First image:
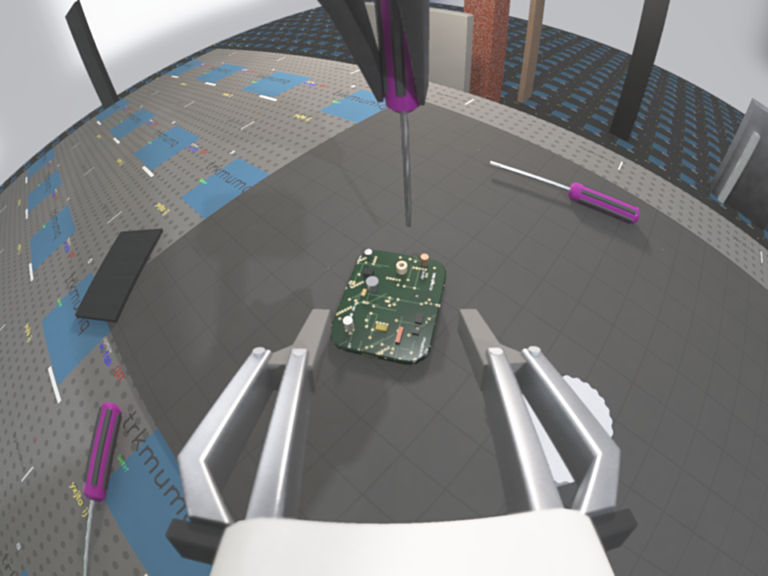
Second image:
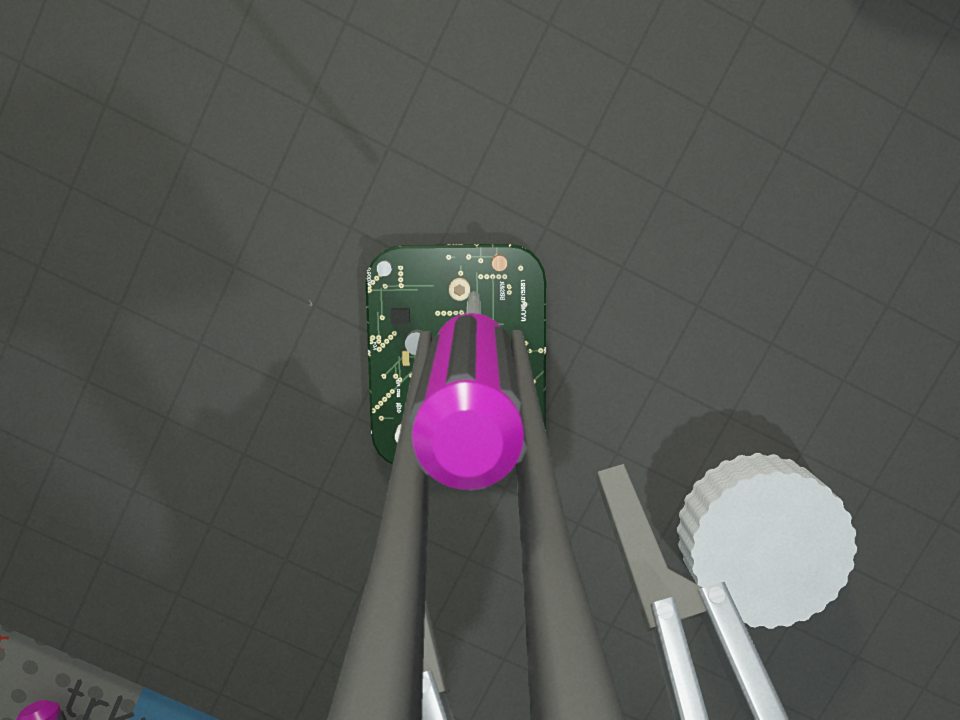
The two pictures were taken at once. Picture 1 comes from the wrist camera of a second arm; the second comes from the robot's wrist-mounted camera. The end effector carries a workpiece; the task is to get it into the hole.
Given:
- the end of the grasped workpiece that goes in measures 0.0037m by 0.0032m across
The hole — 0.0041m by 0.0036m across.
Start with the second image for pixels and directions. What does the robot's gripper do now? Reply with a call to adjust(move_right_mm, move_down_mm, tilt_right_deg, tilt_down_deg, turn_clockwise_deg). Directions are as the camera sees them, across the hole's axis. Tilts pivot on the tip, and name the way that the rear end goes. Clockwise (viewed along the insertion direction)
adjust(-4.7, 1.8, 1, -2, 0)
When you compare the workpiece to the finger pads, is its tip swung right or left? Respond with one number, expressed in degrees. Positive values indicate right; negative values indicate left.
1
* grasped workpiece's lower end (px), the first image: x=408, y=225
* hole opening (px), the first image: x=401, y=264
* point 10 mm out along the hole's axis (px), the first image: x=401, y=254
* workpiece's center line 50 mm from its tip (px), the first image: x=405, y=152
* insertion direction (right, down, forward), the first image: [0.06, 0.59, 0.81]
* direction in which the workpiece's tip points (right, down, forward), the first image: [0.08, 0.57, 0.82]
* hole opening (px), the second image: x=459, y=290
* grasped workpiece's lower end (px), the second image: x=474, y=297
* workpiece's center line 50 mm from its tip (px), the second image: x=472, y=327
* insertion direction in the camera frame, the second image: [-0.02, -0.18, 0.98]
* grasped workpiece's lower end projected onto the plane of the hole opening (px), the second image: x=473, y=284
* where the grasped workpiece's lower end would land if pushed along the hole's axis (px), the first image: x=409, y=264
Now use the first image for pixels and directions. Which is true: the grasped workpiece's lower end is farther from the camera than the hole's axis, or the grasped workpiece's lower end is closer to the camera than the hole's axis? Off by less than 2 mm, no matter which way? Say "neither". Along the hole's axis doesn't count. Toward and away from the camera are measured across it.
neither
